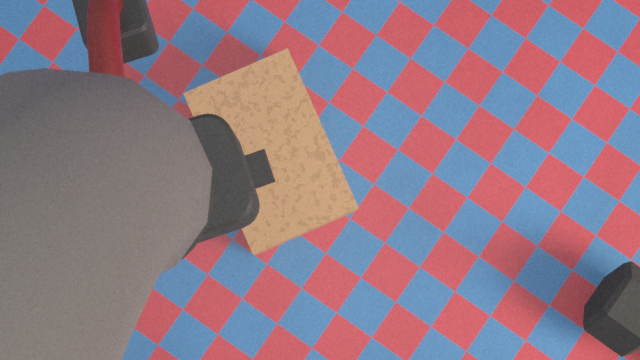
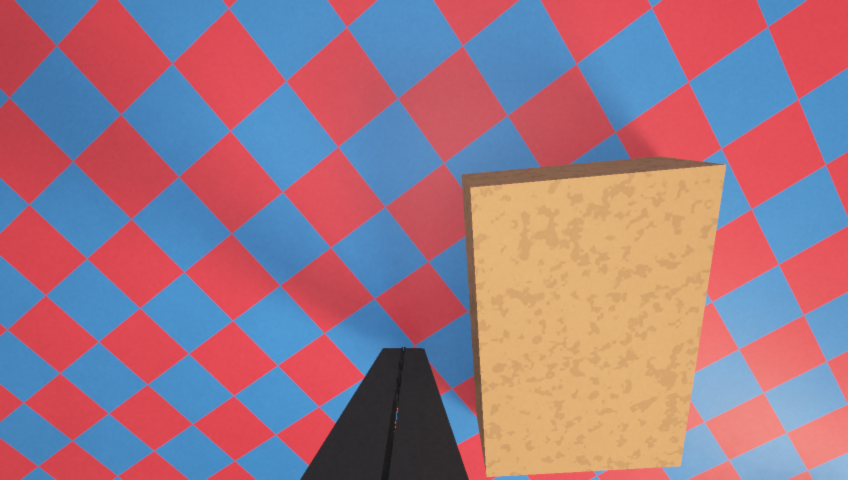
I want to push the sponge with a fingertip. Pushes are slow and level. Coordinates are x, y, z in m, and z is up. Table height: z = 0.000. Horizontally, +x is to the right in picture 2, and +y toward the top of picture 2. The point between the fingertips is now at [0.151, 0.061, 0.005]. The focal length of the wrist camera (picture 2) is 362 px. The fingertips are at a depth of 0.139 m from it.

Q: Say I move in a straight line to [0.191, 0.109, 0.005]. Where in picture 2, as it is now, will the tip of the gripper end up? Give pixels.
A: [520, 235]

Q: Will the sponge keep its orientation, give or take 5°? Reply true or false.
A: false

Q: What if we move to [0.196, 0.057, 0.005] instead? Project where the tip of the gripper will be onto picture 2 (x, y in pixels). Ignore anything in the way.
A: [521, 364]
